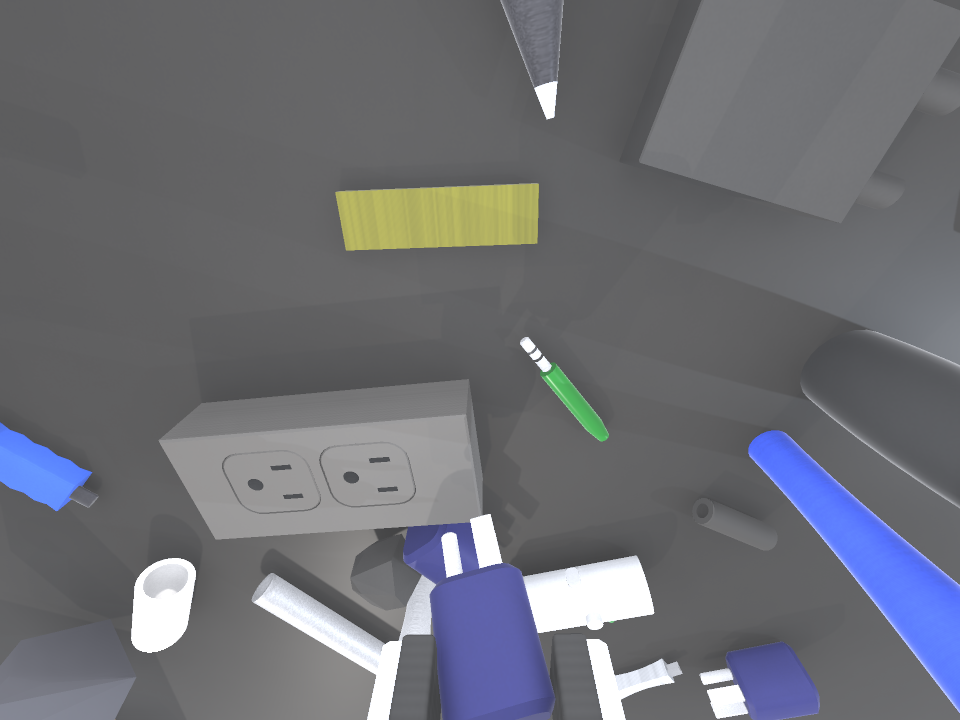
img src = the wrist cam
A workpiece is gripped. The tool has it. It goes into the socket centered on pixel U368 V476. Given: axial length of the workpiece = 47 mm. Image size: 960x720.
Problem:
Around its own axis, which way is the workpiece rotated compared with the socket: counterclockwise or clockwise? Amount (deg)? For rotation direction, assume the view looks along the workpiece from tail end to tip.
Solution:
3 degrees counterclockwise
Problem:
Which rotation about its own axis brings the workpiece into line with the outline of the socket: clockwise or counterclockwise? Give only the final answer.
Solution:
clockwise
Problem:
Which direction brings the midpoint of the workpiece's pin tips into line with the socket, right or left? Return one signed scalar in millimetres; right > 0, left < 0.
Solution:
-34.3
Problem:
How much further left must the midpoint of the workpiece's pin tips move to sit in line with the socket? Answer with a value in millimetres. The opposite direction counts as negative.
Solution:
34.3
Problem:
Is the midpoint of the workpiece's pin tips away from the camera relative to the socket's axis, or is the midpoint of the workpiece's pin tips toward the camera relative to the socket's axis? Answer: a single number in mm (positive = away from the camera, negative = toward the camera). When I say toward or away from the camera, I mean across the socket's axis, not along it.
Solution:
2.7
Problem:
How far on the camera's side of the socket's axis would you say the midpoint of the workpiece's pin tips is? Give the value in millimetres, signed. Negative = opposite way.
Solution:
-2.7
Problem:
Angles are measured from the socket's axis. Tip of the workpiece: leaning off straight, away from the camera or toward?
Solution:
Toward
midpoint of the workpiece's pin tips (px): (467, 530)
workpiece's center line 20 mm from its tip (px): (480, 600)
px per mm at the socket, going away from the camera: 2.3
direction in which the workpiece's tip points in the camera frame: [-0.20, -0.65, 0.73]
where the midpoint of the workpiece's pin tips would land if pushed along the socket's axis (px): (468, 499)
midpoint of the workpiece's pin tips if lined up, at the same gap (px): (357, 505)
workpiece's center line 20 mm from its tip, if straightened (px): (463, 592)
